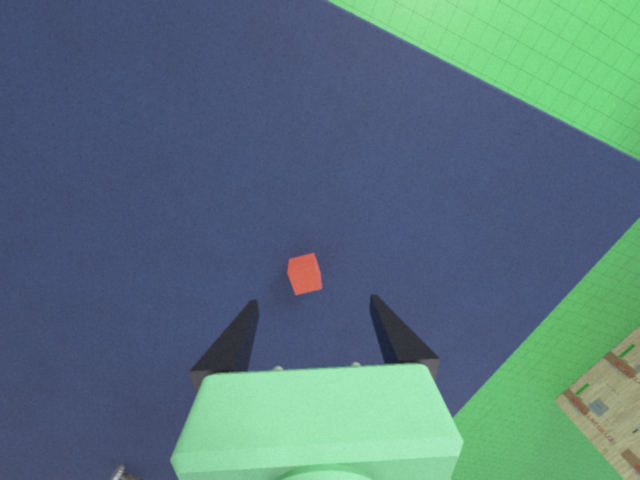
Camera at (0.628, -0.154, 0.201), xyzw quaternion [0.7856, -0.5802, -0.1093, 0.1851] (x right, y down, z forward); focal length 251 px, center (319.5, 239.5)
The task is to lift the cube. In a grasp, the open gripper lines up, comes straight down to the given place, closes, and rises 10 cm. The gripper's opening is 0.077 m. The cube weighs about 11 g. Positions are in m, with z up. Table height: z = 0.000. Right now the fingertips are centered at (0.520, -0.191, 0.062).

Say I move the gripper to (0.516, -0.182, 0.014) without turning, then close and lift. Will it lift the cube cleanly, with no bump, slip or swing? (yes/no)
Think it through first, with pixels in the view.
Open fingertips: (256, 272) and (345, 268)
Their height above the table: 0.014 m
Way in: clear.
The fingers overlap it by 0.009 m from their tips.
Width at the pads: 0.025 m
Once gripped, the pads press on it head-on.
Weight: about 11 g
Center of mass: (305, 273), 0.006 m horizontally from the middle of where it's gripped
The pads can hold that.
Answer: yes

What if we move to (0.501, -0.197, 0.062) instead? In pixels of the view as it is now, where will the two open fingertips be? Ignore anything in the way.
(260, 329) and (367, 324)

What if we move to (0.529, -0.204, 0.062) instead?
(280, 301) and (392, 296)

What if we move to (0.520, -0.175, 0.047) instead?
(240, 289) and (345, 284)

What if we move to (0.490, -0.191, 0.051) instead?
(252, 327) and (351, 323)

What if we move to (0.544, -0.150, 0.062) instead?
(201, 264) and (325, 259)

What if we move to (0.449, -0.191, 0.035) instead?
(247, 349) and (333, 344)

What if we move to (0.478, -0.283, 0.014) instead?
(351, 328) and (428, 325)

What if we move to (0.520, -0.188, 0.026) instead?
(263, 277) and (357, 273)
